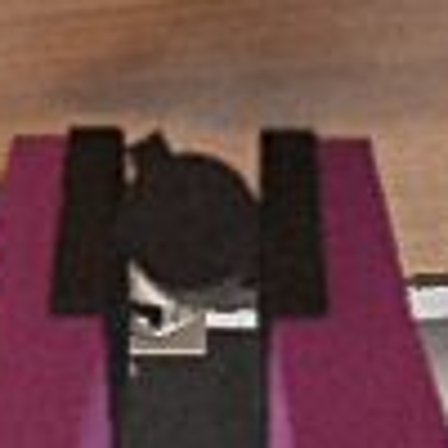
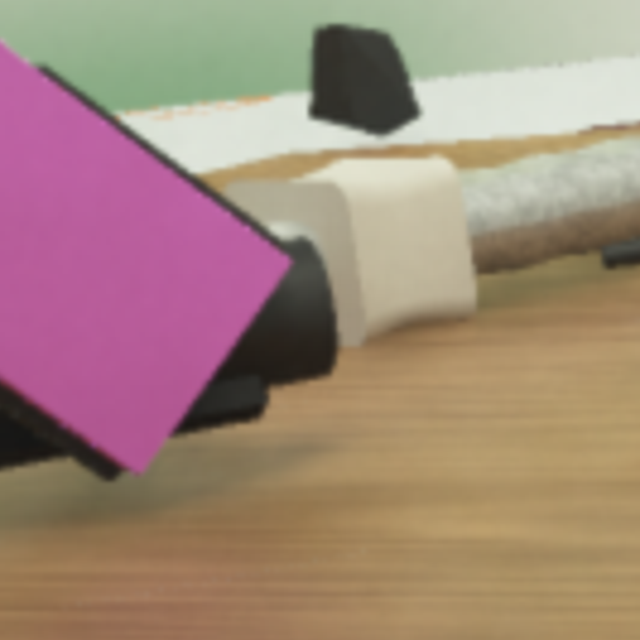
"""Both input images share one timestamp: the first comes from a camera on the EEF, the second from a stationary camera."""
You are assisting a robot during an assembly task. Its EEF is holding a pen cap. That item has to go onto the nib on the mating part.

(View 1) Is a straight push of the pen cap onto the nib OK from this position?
No. Swing the pen cap's back end 5° to the right, pivoting on its leading end. Then slide it straight on.
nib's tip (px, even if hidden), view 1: (178, 265)
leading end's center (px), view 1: (196, 249)
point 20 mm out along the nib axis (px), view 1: (190, 251)
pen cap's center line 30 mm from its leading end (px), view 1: (188, 221)
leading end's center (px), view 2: (317, 306)
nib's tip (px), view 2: (603, 257)
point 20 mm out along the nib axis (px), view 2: (367, 299)
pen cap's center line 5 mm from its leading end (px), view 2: (257, 317)
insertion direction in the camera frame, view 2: [0.94, -0.16, 0.29]
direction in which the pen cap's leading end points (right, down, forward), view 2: [0.91, -0.16, 0.38]
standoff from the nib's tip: 24 mm
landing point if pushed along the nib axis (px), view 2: (602, 256)
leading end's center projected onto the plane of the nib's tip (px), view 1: (181, 266)
